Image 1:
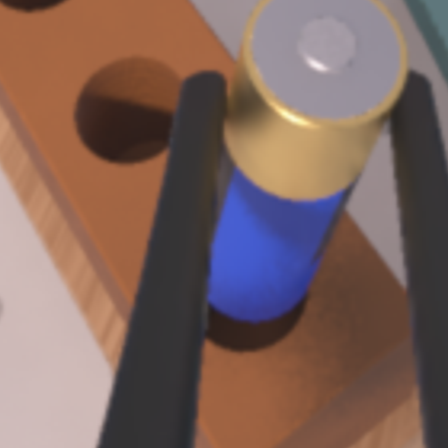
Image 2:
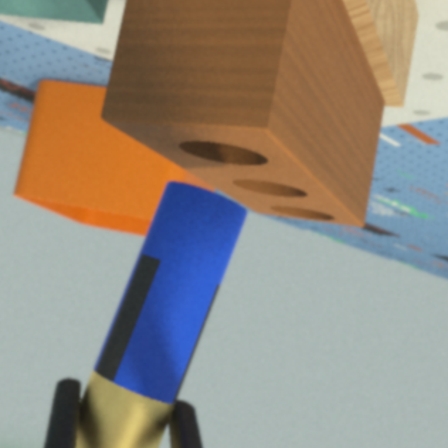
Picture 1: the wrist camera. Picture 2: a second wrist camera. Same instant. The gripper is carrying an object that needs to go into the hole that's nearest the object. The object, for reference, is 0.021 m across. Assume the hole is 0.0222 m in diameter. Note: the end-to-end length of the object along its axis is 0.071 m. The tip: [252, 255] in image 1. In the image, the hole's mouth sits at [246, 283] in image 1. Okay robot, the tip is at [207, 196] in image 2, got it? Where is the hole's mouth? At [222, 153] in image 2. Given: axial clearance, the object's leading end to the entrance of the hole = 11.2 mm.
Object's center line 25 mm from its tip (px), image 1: [274, 194]
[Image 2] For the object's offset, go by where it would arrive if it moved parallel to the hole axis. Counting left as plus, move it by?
-2 mm
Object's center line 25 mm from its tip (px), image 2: [170, 292]
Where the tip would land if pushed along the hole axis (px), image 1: [255, 278]
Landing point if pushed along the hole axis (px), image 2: [216, 153]
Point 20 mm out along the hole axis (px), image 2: [207, 233]
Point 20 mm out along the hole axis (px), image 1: [240, 240]
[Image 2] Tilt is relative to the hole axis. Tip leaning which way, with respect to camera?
Away from the camera.
